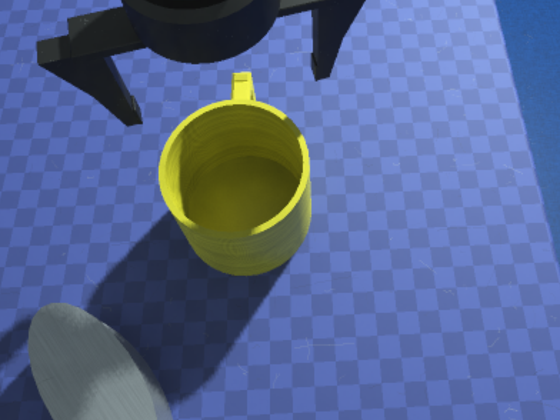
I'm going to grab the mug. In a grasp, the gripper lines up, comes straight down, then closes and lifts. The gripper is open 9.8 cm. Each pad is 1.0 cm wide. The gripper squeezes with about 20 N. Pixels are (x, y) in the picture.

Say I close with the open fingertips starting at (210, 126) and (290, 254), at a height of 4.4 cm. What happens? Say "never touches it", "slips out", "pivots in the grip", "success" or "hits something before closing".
success
